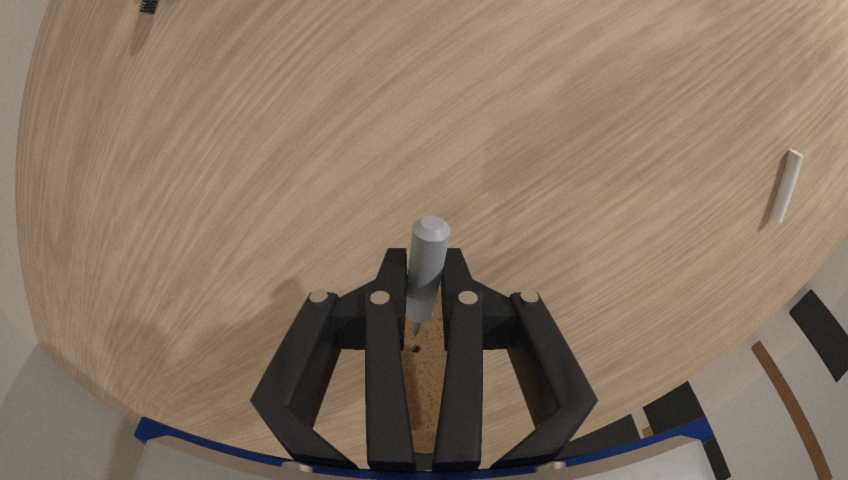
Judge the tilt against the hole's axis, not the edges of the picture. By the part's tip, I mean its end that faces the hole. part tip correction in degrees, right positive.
5
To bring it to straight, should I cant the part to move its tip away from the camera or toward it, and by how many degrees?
Tip toward the camera, 8°
